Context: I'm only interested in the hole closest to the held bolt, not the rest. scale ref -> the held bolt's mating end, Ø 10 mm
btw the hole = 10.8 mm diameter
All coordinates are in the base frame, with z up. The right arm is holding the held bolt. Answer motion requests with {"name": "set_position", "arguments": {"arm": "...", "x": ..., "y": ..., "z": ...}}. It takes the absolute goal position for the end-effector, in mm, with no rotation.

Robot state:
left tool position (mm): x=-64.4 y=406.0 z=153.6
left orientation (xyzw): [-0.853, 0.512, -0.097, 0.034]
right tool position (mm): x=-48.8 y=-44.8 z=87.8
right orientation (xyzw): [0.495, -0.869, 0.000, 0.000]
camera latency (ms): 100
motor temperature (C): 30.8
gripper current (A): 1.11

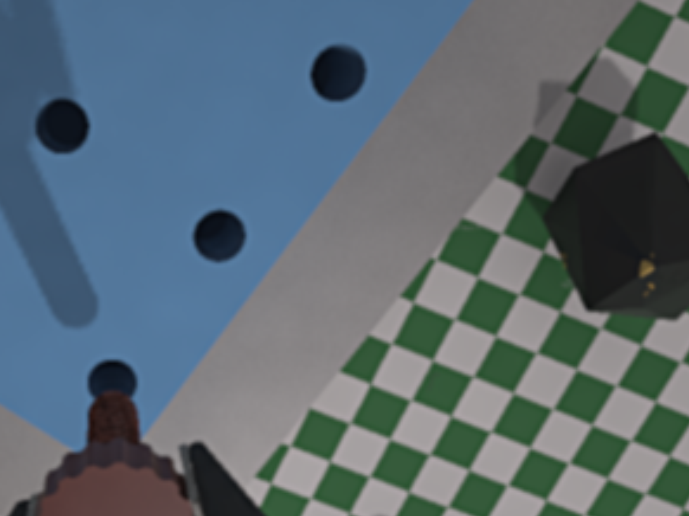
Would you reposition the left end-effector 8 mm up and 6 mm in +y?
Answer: {"name": "set_position", "arguments": {"arm": "left", "x": -64.4, "y": 412.0, "z": 161.6}}
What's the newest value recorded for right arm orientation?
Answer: [0.495, -0.869, 0.000, 0.000]
